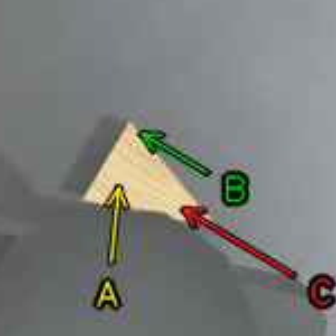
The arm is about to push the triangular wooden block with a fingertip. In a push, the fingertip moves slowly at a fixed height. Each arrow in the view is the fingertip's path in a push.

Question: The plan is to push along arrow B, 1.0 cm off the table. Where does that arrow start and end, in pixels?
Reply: From (207, 172) to (142, 134)

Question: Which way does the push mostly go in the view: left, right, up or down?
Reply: left

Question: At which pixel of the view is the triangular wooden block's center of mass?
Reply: (143, 181)

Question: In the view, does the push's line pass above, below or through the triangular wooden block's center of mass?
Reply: Above it

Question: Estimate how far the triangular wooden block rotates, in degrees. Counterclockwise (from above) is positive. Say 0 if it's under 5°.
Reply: 13
